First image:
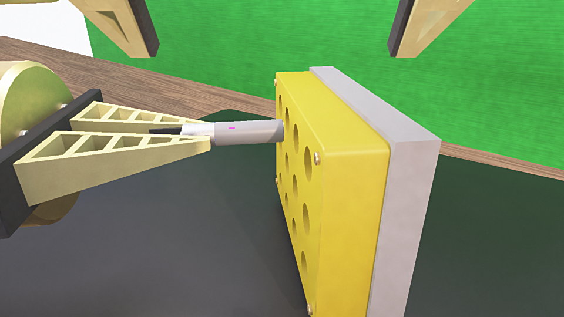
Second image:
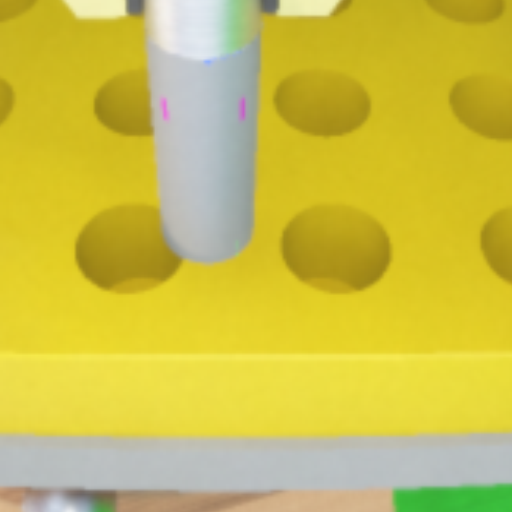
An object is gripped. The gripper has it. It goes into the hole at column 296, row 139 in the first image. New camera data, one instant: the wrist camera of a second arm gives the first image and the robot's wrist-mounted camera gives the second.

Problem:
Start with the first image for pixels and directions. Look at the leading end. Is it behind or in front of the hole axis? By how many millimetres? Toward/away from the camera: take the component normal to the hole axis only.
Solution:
8.5 mm behind
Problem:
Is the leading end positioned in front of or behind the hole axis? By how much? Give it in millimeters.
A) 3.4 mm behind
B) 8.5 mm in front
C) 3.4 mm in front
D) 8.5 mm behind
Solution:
D
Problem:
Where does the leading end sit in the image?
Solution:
(282, 130)
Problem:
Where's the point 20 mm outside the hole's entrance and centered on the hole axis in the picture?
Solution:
(249, 141)
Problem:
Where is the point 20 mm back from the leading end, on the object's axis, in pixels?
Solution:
(238, 132)
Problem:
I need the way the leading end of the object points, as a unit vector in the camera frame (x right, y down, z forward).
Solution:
[0.99, -0.06, 0.13]
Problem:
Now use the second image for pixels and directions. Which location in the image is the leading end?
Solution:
(208, 228)
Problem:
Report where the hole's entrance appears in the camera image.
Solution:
(130, 246)
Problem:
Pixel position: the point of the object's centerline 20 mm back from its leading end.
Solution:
(204, 102)
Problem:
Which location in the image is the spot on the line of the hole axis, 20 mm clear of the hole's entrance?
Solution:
(114, 130)
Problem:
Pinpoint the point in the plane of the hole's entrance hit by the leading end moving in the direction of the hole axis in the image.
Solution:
(208, 250)
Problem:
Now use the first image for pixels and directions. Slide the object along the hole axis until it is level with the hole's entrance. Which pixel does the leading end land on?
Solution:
(292, 130)
